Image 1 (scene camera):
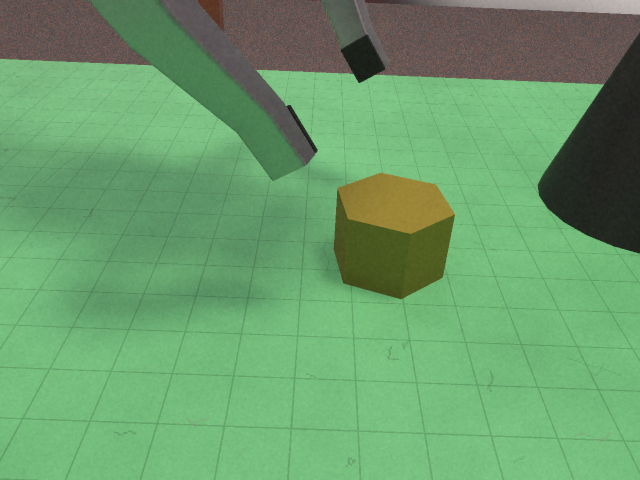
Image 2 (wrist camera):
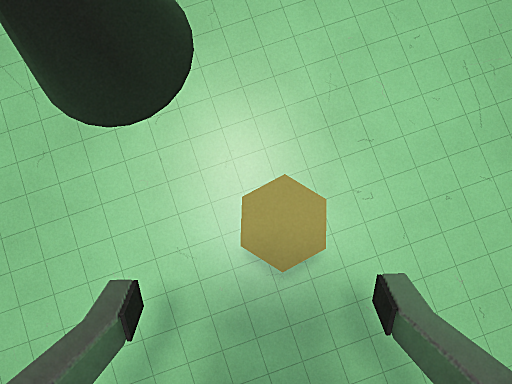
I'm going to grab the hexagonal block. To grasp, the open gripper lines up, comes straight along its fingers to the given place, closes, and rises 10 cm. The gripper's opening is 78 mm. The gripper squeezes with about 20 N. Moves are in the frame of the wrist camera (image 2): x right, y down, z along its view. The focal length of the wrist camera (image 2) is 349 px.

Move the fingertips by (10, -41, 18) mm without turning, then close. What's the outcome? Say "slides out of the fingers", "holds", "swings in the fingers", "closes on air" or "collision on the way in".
closes on air

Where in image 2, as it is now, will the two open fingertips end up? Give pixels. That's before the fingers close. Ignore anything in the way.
(183, 173) and (385, 169)

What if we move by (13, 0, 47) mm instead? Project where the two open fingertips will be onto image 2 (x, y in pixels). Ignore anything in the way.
(201, 263) and (367, 260)

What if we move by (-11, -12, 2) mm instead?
(112, 255) and (340, 250)
